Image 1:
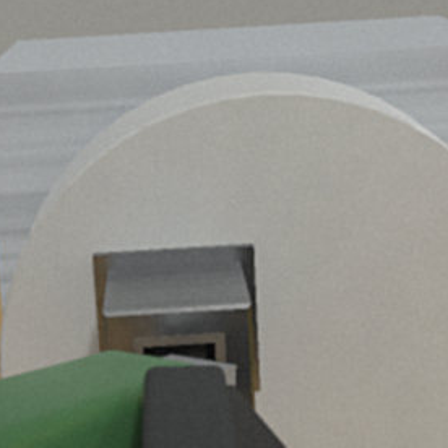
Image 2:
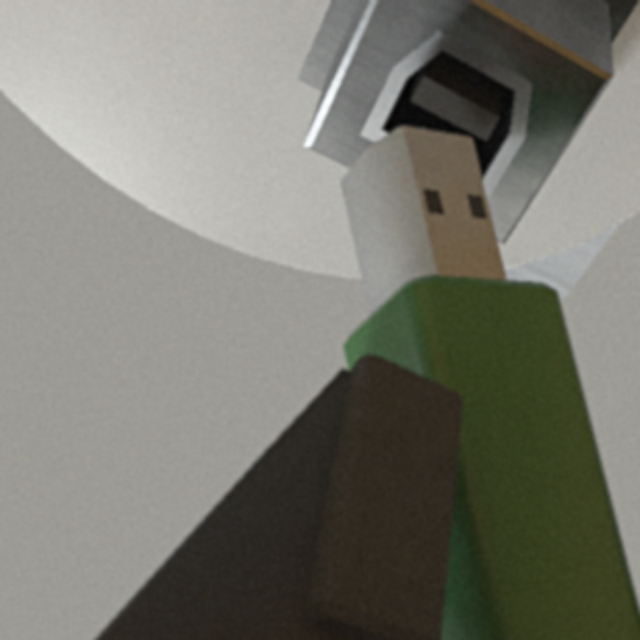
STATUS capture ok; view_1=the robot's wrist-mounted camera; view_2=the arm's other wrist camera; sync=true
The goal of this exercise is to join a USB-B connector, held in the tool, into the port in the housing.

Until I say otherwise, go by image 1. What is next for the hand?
Swing the USB-B connector's rear end 27 deg right and 22 deg farther from the camera, pivoting on its tip. Twist it 2 deg counterclockwise, as seen from its rear end. Shift the USB-B connector 2.3 mm left and 1.2 mm farther from the camera. Then push it straight in.
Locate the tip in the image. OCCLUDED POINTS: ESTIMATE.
(202, 393)
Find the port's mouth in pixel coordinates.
(180, 375)
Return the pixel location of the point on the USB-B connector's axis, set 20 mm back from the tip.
(107, 433)
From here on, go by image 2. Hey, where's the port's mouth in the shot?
(455, 114)
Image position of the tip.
(411, 157)
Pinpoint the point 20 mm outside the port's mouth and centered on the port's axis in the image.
(434, 269)
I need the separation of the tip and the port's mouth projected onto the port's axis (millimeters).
6.4 mm
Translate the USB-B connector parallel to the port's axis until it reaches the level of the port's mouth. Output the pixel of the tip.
(419, 113)
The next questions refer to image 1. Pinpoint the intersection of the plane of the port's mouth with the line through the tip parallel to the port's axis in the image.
(199, 364)
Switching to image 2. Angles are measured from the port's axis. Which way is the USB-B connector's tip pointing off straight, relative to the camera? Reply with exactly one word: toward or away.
toward
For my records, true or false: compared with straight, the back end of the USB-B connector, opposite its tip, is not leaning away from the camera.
False
